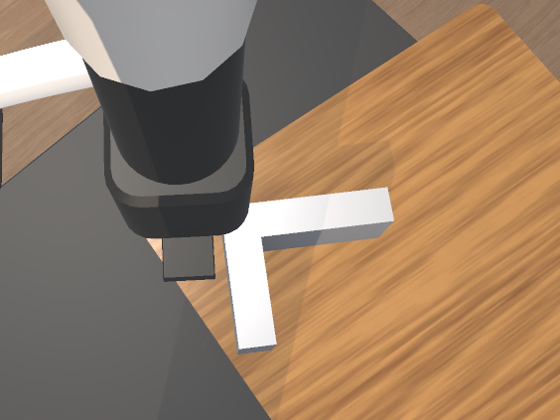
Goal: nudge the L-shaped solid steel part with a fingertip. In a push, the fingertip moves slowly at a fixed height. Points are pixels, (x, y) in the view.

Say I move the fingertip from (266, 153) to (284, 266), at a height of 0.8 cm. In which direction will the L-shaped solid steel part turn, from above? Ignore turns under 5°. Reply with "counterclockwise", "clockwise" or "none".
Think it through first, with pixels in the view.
In the view, it goes mostly down.
The center of mass is at (282, 251).
The push's line passes through the center of mass.
Pushing down, through the center of mass, slides it with almost no turn.
Answer: none
